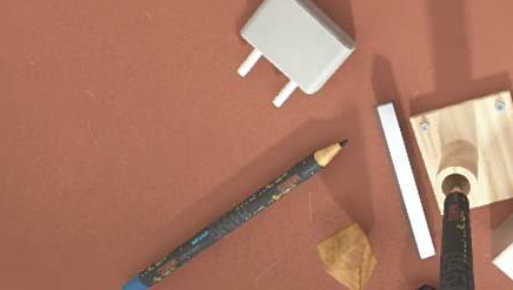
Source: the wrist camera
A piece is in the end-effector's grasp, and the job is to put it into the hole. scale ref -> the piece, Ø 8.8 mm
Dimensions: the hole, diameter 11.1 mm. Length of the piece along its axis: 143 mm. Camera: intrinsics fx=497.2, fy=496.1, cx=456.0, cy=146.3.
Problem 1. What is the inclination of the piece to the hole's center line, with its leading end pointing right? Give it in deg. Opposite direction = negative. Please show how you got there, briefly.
Leading end at [456, 186]
50 mm back along its center line: [456, 251]
If it were straight, that would be at [446, 254]
The difference has a component of 8.9 px right
At about 3.62 px/mm, that's 8.9 / 3.62 = 2.5 mm
Its back end leans asin(2.5 / 50) = 3° that way, so its leading end points left
Answer: -3
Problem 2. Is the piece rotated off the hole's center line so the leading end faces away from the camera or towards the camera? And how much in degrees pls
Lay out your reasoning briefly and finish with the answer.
If it were straight, the piece would be seen about 22° from end-on
It's seen about 21° from end-on
Its back end leans 22 - 21 = 1° towards the camera, so its leading end points away from the camera
Answer: Away, 1 degree
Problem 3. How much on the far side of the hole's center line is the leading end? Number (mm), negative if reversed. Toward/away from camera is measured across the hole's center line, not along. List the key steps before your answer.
Leading end at [456, 186], hole at [455, 186]
Gap along the axis ≈ 1.3 mm
Pushed straight in, it lands at [456, 185]
Its miss has a component of 1.7 px towards the camera
Scale that way ≈ 2.47 px/mm
Offset = 1.7 / 2.47 = 0.7 mm
Answer: -0.7
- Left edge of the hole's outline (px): [441, 184]
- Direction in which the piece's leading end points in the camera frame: [0.00, -0.28, 0.96]
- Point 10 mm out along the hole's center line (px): [454, 197]
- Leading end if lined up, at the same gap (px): [455, 188]
